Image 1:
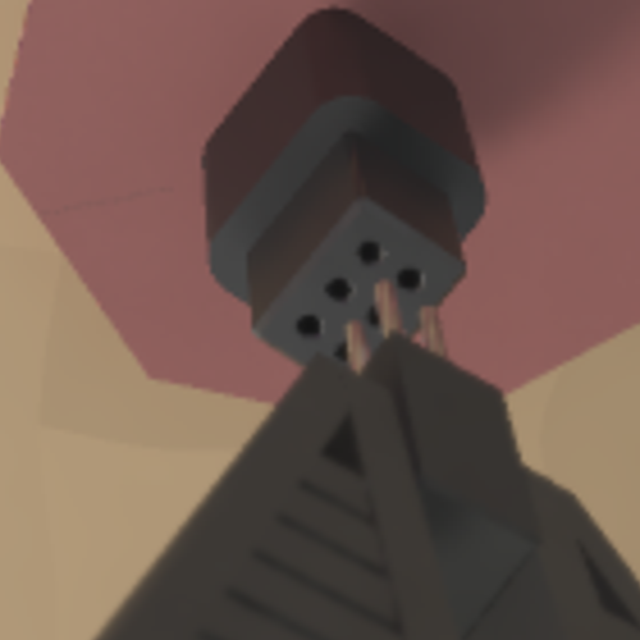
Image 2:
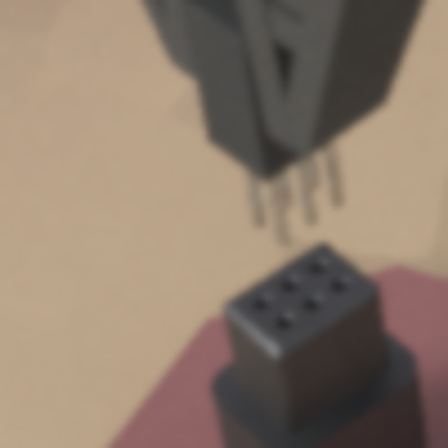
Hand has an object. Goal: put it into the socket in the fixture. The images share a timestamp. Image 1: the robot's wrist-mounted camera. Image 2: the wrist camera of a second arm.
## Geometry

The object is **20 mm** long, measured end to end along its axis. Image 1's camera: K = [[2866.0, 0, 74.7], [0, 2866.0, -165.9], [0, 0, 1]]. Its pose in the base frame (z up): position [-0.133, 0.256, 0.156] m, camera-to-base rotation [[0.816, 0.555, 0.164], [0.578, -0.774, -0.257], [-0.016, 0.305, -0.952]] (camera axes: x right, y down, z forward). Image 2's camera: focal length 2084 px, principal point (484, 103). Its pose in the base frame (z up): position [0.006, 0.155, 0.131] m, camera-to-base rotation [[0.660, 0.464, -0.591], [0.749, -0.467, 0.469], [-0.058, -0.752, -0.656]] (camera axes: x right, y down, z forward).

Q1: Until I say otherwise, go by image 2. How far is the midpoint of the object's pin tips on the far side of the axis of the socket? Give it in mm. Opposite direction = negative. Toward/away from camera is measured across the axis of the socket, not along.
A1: 1.2

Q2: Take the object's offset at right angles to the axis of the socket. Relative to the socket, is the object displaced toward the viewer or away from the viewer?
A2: Away from the viewer

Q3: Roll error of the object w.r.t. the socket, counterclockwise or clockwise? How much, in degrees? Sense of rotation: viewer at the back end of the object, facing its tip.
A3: 4° counterclockwise

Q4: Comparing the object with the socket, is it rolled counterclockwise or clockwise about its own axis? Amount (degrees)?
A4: 4° counterclockwise

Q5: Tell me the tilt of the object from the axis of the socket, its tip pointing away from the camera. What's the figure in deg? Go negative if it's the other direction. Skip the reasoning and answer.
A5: 2

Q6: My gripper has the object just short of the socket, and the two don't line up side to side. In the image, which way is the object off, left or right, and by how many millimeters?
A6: Right, 0.8 mm

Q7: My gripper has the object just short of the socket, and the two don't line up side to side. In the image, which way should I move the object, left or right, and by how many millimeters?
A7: Left, 0.8 mm

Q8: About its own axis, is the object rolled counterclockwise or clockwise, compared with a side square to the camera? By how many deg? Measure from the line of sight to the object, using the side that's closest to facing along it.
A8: 35° counterclockwise
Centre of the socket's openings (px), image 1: (359, 304)
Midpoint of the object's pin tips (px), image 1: (377, 342)
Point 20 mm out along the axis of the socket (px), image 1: (395, 513)
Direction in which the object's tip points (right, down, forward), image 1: [0.00, -0.33, 0.94]
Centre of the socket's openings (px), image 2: (300, 293)
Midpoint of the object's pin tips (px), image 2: (298, 213)
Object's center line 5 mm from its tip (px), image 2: (290, 161)
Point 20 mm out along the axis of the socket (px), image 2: (264, 80)
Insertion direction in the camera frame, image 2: [0.06, 0.75, 0.66]
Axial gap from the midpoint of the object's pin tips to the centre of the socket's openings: 6.7 mm
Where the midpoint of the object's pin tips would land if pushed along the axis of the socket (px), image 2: (309, 280)
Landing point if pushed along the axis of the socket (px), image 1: (365, 279)
